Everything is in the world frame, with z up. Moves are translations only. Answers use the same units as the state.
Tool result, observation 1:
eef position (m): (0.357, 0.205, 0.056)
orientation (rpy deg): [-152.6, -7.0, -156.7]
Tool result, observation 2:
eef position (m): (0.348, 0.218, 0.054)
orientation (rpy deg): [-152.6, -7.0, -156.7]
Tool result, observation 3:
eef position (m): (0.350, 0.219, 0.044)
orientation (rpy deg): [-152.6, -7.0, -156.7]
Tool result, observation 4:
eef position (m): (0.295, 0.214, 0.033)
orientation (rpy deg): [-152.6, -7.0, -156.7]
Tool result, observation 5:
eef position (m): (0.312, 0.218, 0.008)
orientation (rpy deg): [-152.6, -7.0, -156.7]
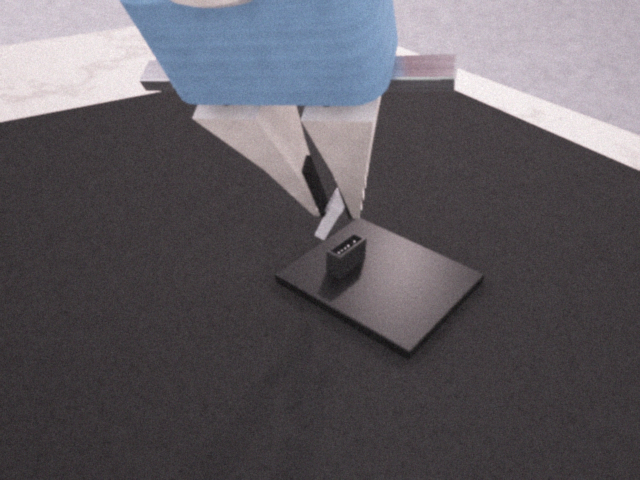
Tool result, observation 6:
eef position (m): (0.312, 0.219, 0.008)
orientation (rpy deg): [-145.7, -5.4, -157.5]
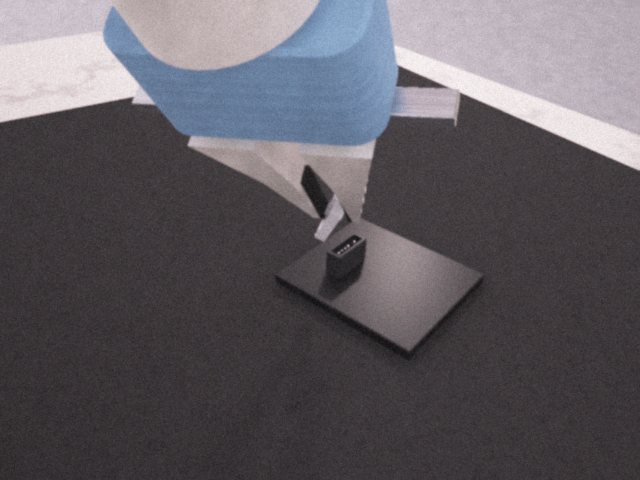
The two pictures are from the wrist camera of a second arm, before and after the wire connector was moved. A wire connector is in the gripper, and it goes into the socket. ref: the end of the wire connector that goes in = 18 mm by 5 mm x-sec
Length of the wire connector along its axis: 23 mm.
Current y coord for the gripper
0.219 m
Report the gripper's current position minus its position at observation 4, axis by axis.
(0.017, 0.005, -0.025)
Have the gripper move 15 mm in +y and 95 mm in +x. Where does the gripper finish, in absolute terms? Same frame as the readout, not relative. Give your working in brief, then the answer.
Now at (0.312, 0.219, 0.008)
Move by (0.095, 0.015, 0.000)
x: 0.312 + 0.095 = 0.407
y: 0.219 + 0.015 = 0.234
z: 0.008 + 0.000 = 0.008
So: (0.407, 0.234, 0.008)
